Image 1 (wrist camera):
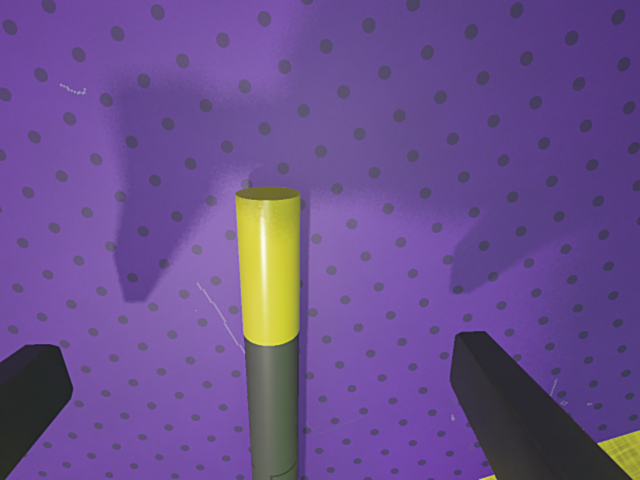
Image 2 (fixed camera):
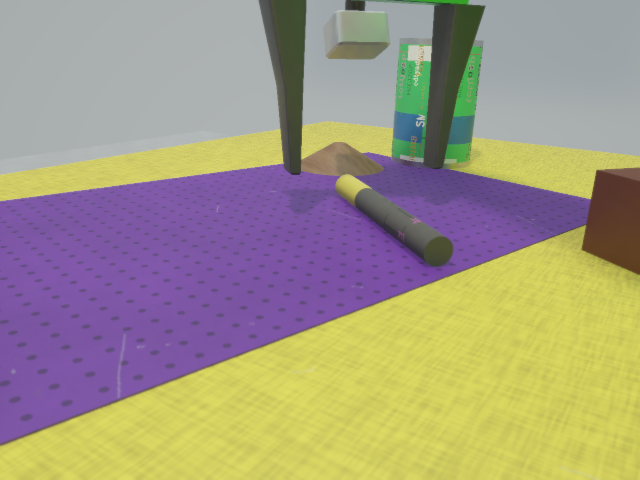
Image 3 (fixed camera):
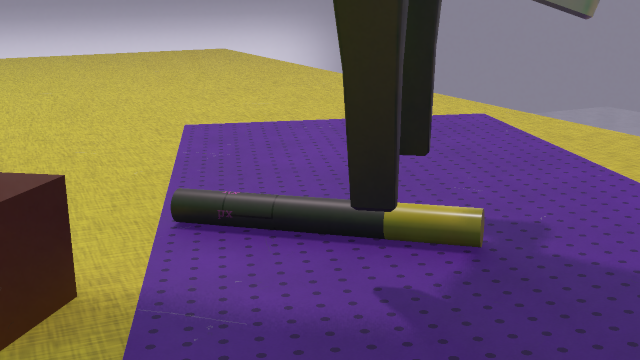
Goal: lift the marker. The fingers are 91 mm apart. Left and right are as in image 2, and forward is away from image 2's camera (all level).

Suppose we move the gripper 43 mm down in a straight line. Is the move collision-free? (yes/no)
no
